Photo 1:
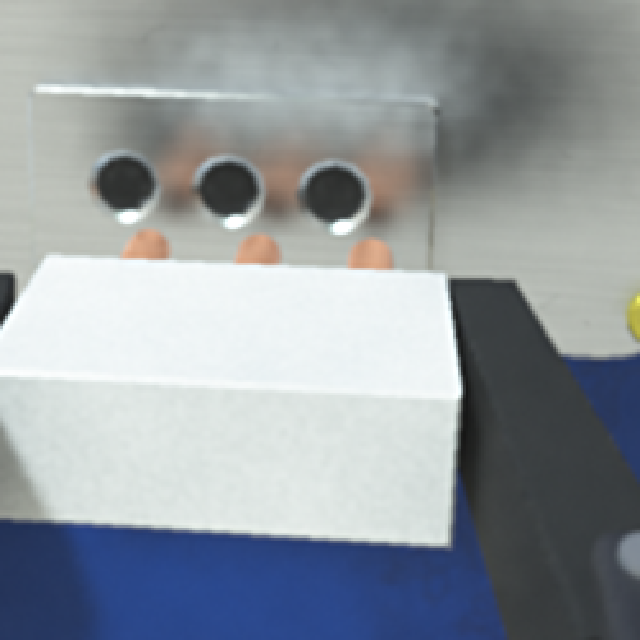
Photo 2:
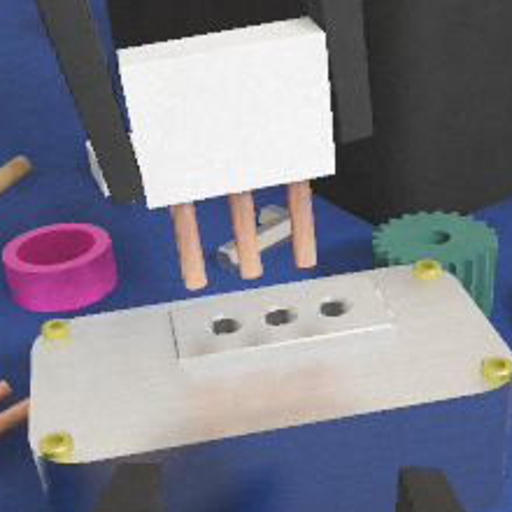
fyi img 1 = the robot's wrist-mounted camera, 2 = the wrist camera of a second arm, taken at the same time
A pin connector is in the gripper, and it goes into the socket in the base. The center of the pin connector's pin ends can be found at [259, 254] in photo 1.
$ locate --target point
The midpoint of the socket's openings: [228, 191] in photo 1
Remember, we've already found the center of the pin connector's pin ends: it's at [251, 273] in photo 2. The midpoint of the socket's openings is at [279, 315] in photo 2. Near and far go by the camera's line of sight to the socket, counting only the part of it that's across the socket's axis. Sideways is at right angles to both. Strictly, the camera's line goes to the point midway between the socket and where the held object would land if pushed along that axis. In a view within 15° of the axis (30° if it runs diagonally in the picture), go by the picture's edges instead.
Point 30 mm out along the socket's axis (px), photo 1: [185, 278]
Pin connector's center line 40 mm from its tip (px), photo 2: [223, 82]
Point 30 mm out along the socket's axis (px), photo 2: [268, 182]
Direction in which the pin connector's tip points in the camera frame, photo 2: [0.12, 0.79, 0.60]
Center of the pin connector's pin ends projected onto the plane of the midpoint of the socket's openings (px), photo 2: [254, 308]
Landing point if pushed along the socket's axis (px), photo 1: [267, 230]

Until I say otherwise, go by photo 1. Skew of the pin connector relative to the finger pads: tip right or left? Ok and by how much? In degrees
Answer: Right, 5°

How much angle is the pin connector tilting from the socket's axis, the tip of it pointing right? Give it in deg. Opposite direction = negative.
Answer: -2

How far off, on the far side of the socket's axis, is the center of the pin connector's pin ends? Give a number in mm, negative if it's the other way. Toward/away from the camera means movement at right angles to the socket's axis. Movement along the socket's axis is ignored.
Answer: 3

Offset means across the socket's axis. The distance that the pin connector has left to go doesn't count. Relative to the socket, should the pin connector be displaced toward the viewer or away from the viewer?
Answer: Toward the viewer

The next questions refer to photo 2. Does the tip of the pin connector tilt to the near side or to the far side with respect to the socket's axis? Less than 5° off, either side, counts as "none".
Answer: none

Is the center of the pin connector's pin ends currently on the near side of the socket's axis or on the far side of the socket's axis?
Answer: Far side

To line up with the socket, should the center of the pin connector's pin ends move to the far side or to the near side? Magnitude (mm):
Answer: Near side, 4 mm
